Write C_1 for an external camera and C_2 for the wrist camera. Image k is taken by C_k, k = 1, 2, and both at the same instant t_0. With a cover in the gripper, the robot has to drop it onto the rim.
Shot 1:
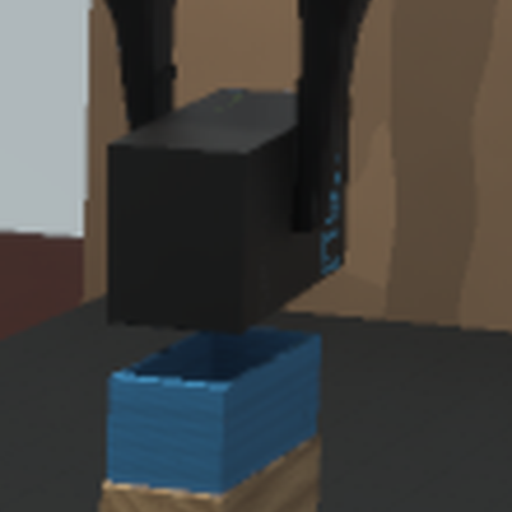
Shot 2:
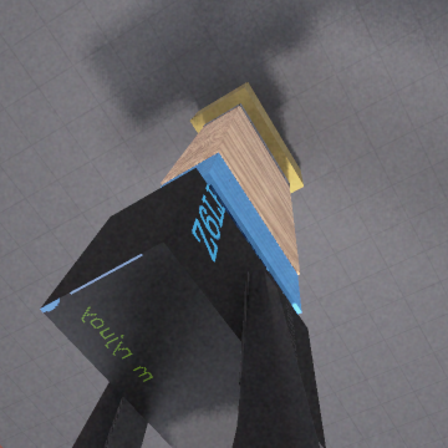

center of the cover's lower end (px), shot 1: (229, 293)
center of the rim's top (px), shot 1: (218, 354)
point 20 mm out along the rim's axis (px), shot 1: (222, 254)
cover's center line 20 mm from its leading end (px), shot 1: (231, 194)
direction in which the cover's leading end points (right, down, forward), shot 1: [0.04, 0.93, 0.36]
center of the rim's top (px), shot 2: (225, 262)
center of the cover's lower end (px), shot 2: (214, 274)
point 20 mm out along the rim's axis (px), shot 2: (217, 305)
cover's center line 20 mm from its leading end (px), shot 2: (204, 328)
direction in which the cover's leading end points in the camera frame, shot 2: [0.00, -0.32, 0.95]
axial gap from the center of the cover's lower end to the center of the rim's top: 0.012 m
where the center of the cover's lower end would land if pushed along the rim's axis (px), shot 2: (219, 252)
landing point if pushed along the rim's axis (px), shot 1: (226, 351)

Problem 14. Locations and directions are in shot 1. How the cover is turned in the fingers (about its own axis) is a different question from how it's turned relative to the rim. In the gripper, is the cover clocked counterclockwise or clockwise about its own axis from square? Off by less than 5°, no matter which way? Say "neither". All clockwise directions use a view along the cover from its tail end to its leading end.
neither

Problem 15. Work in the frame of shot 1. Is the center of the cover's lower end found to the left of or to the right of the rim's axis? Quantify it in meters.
right, 0.002 m

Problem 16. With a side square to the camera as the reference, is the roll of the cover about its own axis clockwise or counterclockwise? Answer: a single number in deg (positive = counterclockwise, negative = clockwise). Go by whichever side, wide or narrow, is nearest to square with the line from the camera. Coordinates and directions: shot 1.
-20.3

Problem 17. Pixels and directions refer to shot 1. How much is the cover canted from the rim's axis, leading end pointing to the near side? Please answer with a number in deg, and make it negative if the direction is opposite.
-2.7

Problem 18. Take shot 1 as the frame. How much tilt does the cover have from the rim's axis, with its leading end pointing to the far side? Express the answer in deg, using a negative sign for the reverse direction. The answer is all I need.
2.7

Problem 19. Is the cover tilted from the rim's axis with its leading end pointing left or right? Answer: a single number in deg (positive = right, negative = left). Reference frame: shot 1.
0.9

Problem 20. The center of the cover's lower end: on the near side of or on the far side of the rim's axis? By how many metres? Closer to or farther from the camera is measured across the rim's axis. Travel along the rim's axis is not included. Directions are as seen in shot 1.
far side, 0.004 m
